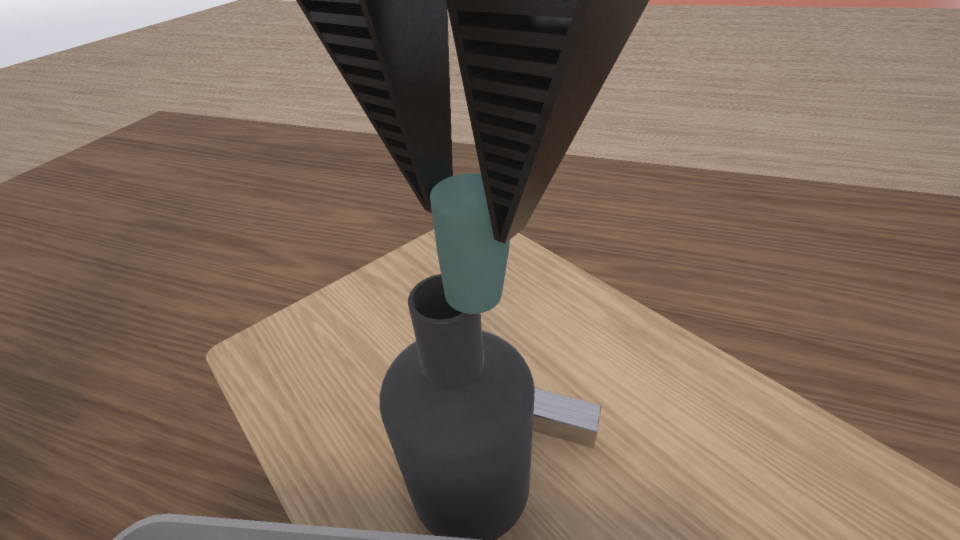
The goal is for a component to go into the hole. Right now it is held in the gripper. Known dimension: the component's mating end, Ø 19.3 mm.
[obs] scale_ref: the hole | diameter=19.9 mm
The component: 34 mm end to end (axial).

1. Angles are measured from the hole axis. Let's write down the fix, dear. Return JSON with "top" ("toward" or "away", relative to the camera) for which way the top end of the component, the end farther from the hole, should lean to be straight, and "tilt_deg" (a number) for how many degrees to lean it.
{"top": "away", "tilt_deg": 2}
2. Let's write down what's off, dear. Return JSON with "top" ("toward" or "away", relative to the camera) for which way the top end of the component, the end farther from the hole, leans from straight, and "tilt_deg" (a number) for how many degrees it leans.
{"top": "toward", "tilt_deg": 2}
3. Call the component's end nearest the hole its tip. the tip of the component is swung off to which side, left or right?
left
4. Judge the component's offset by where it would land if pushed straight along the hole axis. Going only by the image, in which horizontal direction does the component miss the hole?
Rightward
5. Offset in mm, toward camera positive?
8.8 mm
